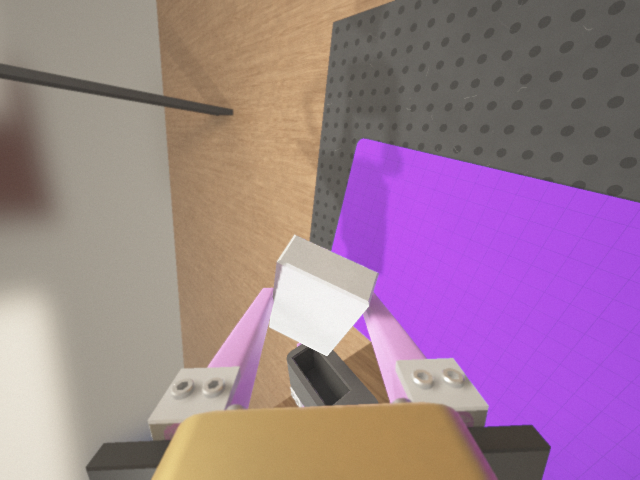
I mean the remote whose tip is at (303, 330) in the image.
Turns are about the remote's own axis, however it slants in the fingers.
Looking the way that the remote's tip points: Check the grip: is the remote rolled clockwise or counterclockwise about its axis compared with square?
clockwise
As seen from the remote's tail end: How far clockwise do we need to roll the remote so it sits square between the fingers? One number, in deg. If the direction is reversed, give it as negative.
-25
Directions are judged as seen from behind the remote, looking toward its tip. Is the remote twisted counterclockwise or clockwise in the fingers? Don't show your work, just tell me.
clockwise
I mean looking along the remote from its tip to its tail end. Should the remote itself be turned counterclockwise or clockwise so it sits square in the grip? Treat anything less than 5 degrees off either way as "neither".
clockwise
